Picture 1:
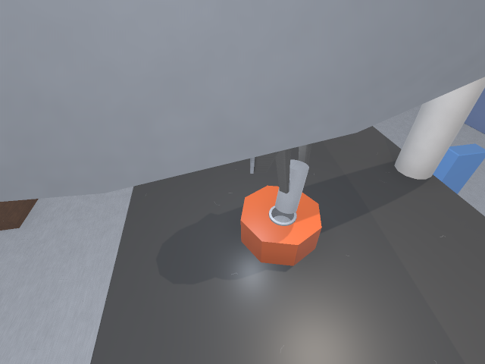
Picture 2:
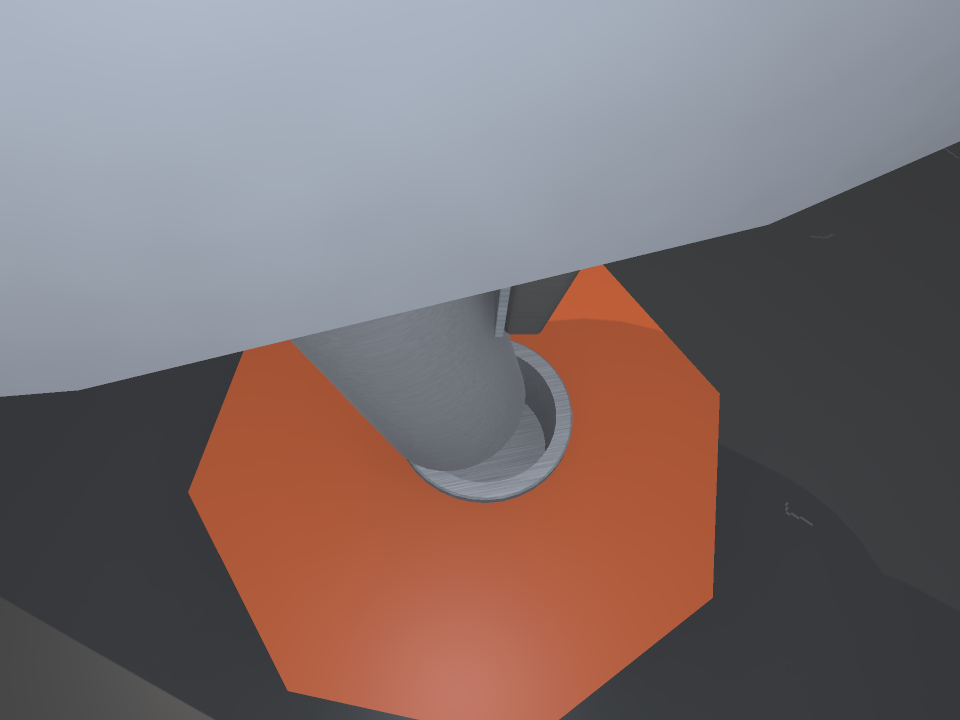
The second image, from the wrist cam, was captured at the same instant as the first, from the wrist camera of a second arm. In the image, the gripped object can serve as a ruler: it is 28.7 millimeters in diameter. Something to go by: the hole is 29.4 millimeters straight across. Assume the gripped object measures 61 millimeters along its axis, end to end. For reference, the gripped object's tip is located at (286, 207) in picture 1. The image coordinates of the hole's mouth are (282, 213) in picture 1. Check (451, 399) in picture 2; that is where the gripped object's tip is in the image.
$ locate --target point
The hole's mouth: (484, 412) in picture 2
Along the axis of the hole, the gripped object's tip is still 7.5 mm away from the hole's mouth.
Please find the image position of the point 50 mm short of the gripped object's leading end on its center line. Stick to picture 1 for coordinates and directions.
(294, 172)

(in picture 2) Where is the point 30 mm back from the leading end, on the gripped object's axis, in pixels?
(407, 324)

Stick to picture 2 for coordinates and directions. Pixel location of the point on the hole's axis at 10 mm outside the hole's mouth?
(485, 392)

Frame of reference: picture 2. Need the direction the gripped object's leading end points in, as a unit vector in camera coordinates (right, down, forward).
[0.20, 0.42, 0.89]

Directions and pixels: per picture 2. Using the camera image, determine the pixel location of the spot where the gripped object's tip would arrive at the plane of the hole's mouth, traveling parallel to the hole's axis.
(451, 413)

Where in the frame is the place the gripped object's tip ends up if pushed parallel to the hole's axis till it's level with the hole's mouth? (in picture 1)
(285, 211)

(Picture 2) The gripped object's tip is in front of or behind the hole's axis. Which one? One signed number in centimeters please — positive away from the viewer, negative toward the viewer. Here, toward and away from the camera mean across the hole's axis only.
-0.1

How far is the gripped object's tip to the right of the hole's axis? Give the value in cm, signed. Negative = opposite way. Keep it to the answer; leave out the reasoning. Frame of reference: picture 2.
-0.7

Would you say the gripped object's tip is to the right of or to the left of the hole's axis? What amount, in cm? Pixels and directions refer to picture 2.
left, 0.7 cm

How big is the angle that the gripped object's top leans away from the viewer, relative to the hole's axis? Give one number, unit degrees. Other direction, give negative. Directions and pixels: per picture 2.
-1

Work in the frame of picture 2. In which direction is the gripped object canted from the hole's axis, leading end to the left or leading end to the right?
right
